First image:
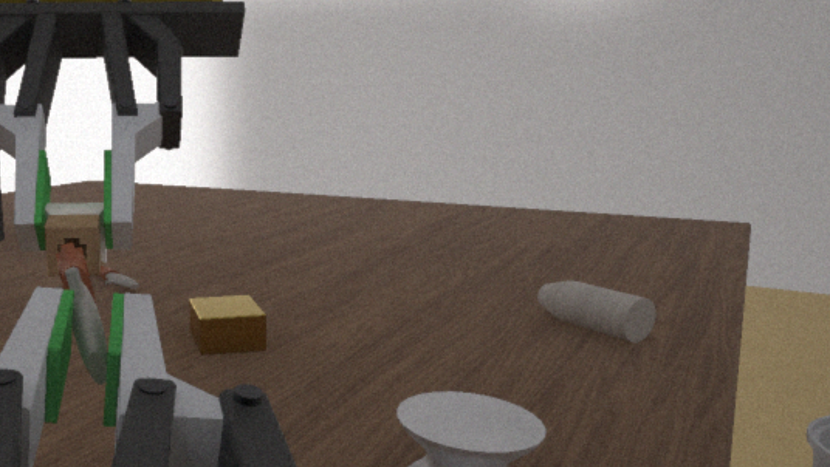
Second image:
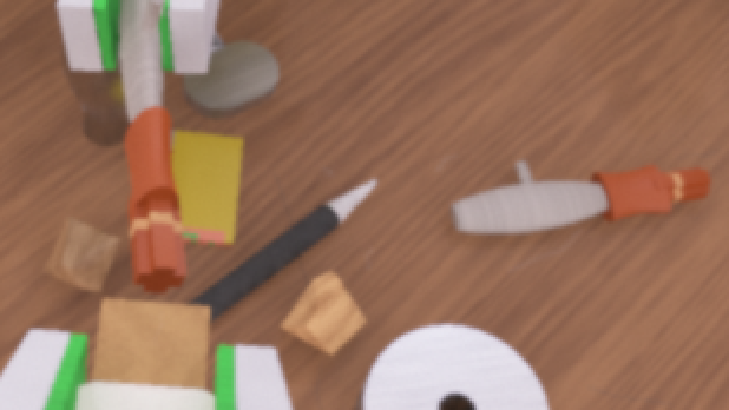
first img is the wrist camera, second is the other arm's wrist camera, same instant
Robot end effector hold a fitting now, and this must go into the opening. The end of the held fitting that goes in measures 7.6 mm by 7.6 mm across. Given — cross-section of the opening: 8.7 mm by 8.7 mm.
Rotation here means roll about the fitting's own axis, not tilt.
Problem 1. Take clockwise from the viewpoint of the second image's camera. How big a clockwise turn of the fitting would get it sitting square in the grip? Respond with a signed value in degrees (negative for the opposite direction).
-18
